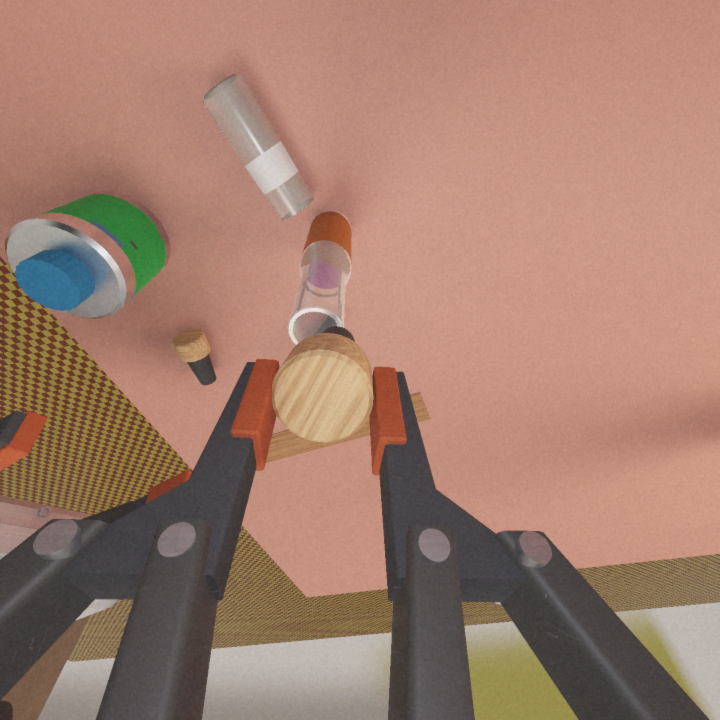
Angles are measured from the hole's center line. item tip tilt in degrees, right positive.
4

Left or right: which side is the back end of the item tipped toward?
Left

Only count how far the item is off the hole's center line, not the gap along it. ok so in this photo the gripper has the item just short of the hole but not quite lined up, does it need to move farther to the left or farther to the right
farther to the left

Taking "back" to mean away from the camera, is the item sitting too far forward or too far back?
too far forward

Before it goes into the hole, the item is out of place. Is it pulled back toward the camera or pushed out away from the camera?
Pulled back

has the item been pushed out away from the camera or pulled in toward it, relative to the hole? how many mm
pulled in toward the camera, 3 mm

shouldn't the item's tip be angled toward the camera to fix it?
yes
